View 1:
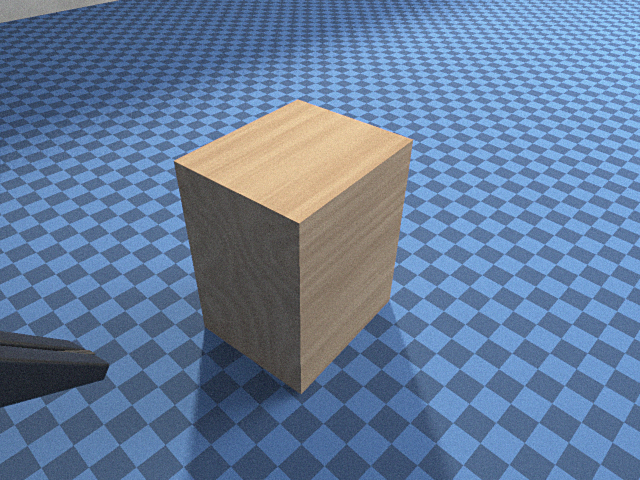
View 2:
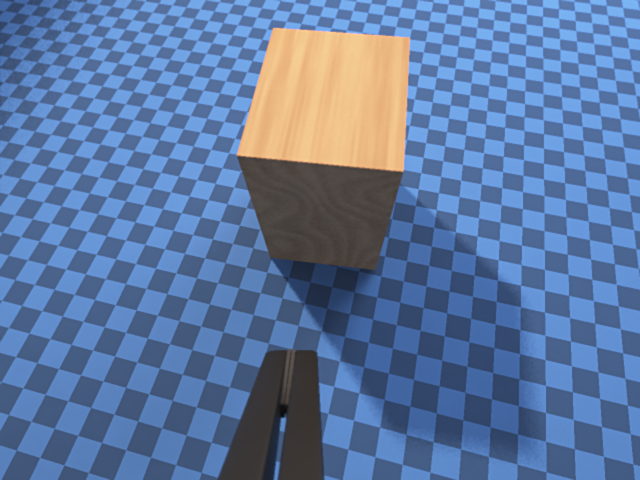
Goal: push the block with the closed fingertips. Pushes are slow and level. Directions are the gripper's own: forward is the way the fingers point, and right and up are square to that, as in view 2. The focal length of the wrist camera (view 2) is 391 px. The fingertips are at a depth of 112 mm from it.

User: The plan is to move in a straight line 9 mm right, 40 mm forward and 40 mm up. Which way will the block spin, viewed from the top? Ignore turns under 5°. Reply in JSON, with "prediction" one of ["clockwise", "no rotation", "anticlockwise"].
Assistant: {"prediction": "no rotation"}

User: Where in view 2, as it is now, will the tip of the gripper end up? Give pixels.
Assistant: (322, 189)

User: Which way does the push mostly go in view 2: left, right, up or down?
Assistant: up

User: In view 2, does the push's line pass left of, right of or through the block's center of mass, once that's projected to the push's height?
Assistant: Through it

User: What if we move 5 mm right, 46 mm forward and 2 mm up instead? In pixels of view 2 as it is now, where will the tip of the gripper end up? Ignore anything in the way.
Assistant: (311, 282)

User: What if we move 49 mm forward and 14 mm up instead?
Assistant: (299, 251)

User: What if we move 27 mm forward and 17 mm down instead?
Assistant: (298, 353)
